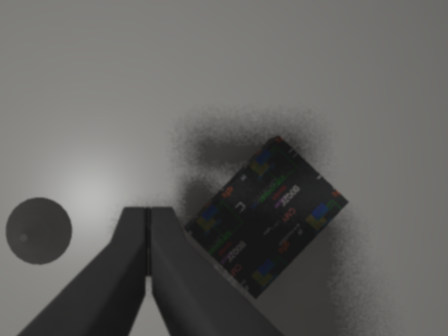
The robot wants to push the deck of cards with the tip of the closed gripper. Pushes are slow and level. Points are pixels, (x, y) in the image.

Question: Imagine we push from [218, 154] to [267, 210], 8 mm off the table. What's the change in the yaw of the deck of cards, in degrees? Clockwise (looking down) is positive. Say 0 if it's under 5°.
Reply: 13
